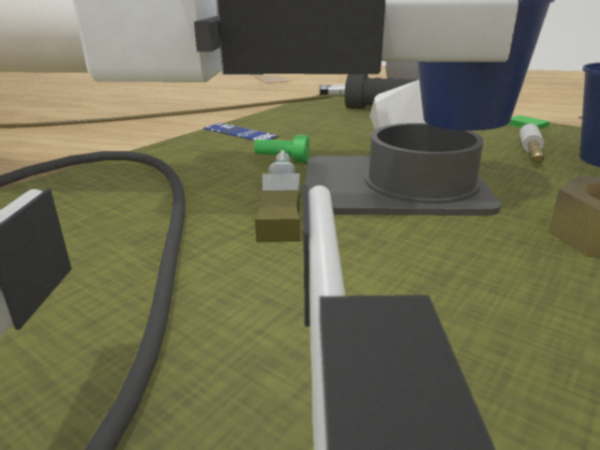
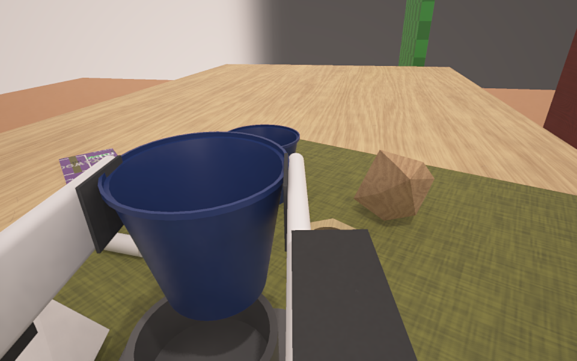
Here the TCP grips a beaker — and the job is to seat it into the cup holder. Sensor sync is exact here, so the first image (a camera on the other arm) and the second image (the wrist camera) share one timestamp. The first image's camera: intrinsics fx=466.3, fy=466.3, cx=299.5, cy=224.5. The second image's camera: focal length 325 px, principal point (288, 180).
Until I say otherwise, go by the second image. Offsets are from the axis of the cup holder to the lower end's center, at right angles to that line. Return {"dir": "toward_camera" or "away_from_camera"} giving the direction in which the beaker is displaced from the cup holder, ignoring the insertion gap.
{"dir": "away_from_camera"}

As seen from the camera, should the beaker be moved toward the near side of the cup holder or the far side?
near

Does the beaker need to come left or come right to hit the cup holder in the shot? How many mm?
Left, 8.3 mm

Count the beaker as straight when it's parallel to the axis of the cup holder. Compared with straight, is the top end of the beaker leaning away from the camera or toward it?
Toward
